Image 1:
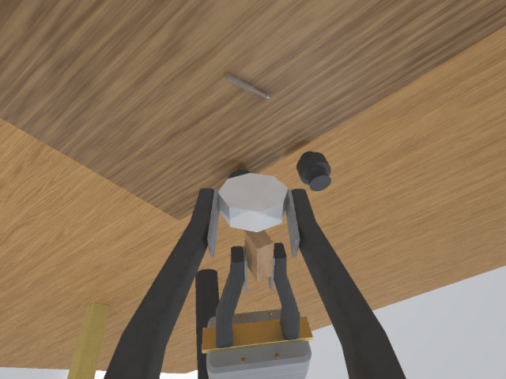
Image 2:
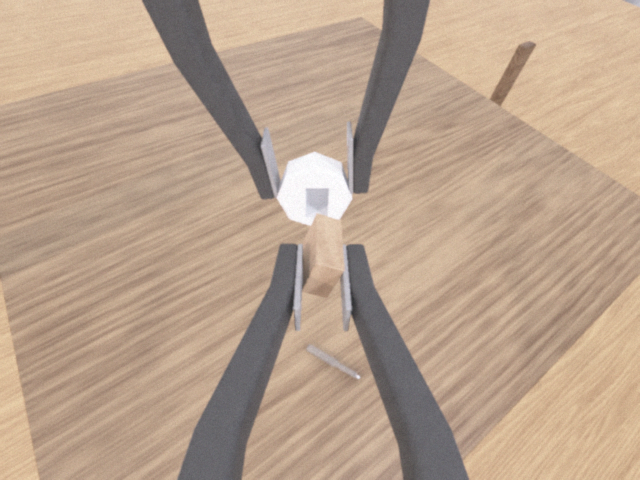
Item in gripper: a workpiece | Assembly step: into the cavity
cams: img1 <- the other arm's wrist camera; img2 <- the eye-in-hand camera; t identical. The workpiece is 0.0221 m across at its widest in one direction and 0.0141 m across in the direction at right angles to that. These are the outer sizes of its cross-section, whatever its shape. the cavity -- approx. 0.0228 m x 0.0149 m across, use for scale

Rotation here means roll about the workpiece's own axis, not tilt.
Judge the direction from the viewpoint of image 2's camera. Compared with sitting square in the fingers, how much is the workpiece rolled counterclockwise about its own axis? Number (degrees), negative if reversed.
-20
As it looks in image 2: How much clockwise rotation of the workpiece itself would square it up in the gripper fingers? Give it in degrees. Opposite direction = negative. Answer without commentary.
-20
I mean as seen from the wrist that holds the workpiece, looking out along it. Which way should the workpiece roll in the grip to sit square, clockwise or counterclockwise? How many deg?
counterclockwise, 20°
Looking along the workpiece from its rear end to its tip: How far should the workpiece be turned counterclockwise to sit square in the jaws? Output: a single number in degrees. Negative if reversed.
20
